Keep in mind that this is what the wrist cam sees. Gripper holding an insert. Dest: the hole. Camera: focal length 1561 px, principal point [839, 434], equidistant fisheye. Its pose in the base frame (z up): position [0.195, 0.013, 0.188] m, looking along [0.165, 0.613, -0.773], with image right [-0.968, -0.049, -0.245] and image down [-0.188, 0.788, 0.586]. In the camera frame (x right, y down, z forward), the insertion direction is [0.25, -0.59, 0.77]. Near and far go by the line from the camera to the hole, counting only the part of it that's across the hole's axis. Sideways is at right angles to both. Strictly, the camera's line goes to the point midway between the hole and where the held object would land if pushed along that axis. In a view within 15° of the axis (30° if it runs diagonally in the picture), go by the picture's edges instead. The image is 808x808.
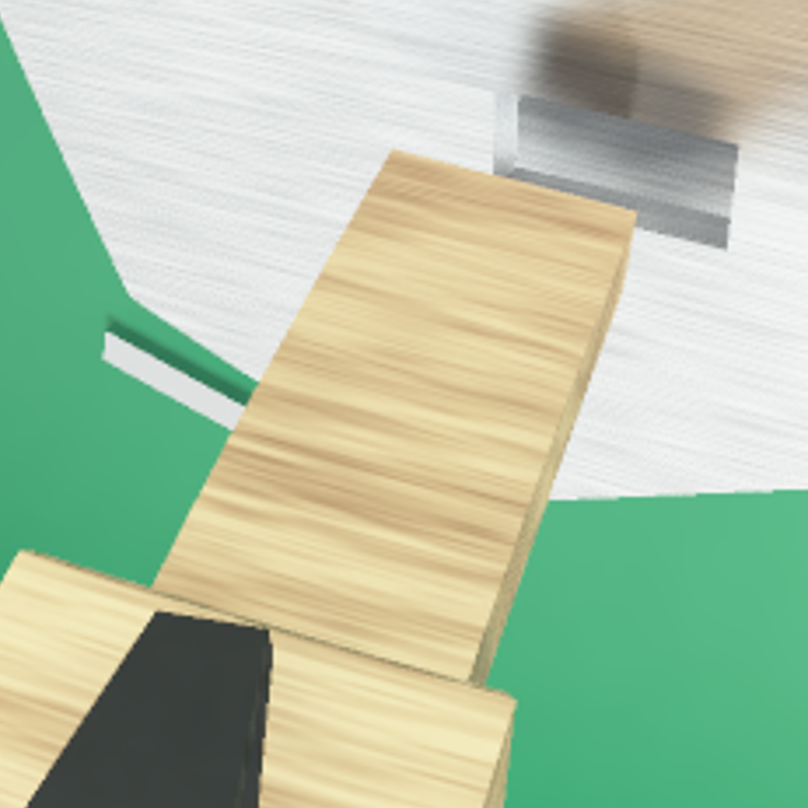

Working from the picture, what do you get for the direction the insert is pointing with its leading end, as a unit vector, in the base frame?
[0.11, -0.14, -0.98]

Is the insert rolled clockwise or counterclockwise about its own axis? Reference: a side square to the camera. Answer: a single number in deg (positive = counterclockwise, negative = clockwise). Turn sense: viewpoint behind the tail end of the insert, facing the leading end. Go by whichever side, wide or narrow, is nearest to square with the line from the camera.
14.2

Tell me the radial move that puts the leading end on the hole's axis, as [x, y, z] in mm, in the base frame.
[-5.4, 1.6, 0.0]

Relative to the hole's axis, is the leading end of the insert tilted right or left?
left

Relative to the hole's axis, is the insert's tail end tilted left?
no

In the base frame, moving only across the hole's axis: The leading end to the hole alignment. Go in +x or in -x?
-x

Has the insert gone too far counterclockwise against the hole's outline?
No

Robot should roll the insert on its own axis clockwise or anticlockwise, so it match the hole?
anticlockwise

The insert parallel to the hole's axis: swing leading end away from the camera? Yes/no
yes

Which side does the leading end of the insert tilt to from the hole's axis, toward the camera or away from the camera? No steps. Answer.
toward

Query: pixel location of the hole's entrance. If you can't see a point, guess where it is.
[610, 169]

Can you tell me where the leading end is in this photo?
[508, 220]

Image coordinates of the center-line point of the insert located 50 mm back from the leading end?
[351, 571]

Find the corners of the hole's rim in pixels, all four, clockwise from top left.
[495, 89], [739, 144], [727, 250], [492, 193]

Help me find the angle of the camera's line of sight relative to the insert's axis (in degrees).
42.6 degrees

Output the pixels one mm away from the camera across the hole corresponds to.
6.9

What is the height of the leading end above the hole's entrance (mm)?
17 mm

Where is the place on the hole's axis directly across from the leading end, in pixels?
[553, 240]

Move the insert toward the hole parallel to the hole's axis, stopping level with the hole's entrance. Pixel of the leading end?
[568, 151]
